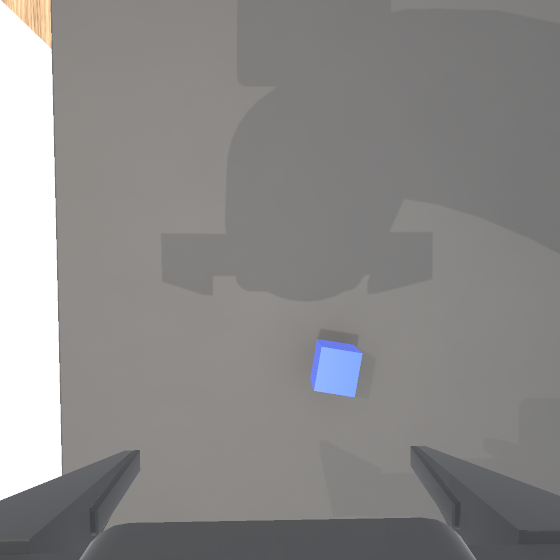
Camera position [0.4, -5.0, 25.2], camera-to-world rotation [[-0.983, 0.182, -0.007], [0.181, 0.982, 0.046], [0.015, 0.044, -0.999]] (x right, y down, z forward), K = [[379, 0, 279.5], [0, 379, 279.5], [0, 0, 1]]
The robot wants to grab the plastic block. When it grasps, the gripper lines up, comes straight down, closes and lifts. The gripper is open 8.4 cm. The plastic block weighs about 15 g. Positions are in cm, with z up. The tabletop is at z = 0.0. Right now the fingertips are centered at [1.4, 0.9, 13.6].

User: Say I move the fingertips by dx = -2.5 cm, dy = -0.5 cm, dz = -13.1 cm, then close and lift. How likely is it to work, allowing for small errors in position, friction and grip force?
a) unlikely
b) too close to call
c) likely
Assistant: b

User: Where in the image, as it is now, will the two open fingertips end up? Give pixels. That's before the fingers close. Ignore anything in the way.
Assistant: [246, 341] and [374, 340]

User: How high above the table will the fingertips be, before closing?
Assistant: 0.5 cm

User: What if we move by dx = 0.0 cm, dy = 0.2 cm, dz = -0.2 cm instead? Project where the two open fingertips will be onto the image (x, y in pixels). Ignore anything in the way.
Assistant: [144, 463] and [408, 459]

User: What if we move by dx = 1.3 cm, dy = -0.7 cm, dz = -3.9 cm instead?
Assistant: [140, 401] and [343, 398]
